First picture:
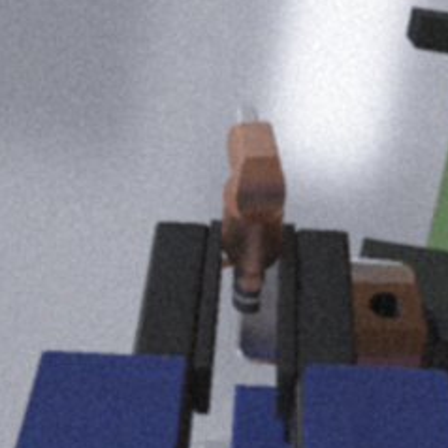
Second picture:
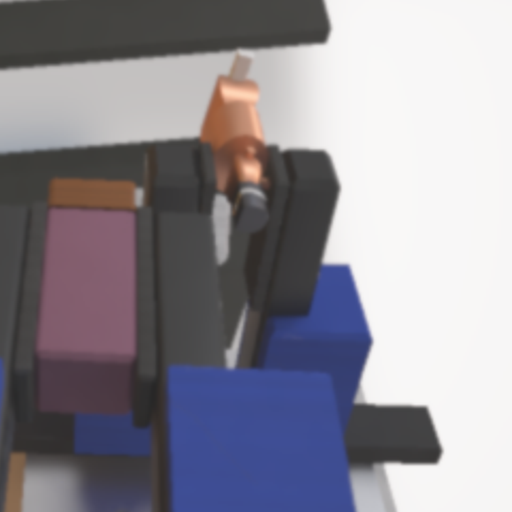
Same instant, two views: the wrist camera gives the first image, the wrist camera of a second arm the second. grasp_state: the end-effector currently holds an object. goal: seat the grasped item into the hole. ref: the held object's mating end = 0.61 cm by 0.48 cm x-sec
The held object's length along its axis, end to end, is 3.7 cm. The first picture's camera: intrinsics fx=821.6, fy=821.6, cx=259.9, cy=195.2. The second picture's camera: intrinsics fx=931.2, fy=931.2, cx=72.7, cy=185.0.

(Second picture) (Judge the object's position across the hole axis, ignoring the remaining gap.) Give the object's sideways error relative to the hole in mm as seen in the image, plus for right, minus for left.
+25.1 mm

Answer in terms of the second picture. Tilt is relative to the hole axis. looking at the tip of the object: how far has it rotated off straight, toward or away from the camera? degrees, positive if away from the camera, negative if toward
-4°

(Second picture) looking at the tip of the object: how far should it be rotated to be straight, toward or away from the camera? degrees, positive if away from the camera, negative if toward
+4°

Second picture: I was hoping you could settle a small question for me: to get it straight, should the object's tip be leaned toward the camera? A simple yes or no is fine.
No

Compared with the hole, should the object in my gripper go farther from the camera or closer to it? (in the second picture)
It should go closer to the camera.

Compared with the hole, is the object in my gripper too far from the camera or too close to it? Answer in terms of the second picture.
It's too far from the camera.

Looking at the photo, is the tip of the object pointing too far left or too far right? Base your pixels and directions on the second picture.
It's pointing too far right.

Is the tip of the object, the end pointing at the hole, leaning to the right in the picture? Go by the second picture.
Yes
